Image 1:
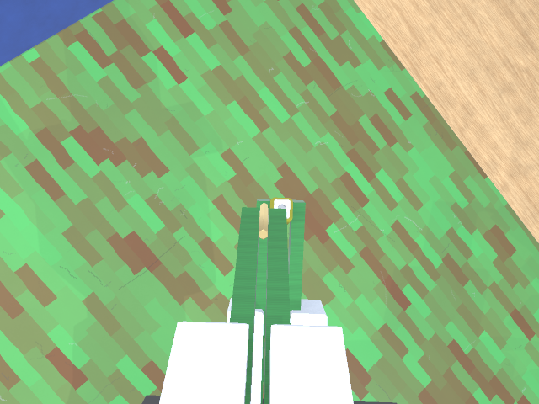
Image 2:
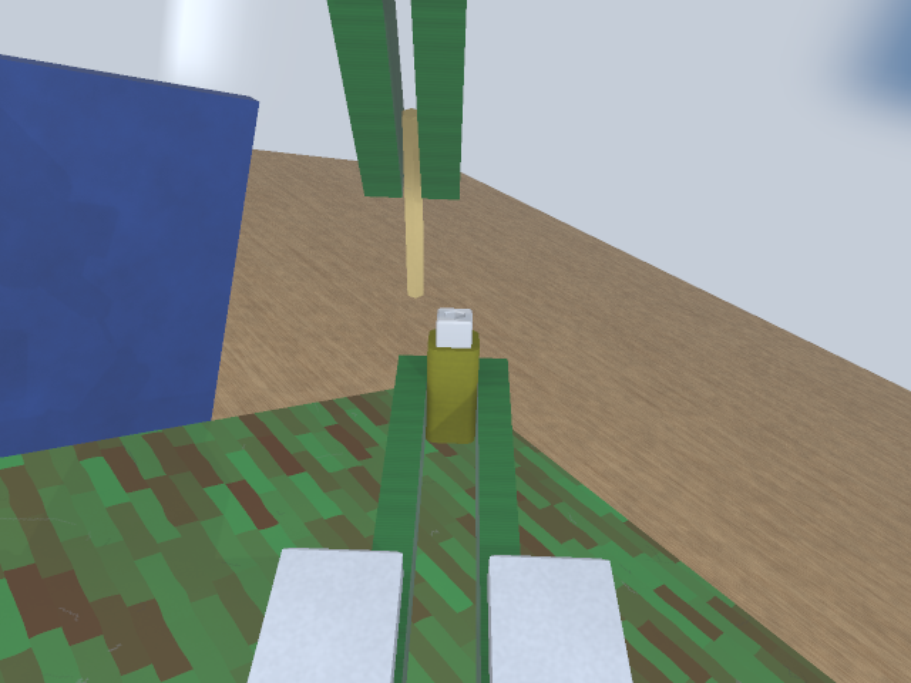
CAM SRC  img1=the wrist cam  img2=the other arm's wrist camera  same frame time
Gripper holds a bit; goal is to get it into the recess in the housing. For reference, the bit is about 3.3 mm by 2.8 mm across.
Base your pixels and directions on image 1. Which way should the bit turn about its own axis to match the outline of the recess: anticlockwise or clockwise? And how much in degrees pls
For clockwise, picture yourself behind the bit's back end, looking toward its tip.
Unclear from this view: probably between 24° clockwise and 5° anticlockwise. I'd look again from closer, or from another side.
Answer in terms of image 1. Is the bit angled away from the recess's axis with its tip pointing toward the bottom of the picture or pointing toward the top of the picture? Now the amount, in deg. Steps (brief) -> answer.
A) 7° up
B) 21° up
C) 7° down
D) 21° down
Tip at x=264, y=206
30 mm back along its center line: x=263, y=230
If it were straight, that would be at x=264, y=195
The difference has a component of 34.4 px toward the bottom of the picture
At about 3.15 px/mm, that's 34.4 / 3.15 = 10.9 mm
Its back end leans asin(10.9 / 30) = 21° that way, so its tip points toward the top of the picture
Answer: B
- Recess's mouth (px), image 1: x=282, y=208
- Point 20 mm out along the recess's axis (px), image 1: x=284, y=201
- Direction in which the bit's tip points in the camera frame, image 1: [0.00, -0.24, 0.97]
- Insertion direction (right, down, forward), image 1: [-0.02, 0.13, 0.99]
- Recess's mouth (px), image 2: x=454, y=314
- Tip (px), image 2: x=415, y=292
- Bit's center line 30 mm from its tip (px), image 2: x=412, y=138
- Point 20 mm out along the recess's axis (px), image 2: x=458, y=203
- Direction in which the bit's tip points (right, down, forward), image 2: [-0.03, 0.70, 0.71]
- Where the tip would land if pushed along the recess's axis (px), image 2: x=415, y=313
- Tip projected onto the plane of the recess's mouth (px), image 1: x=264, y=207
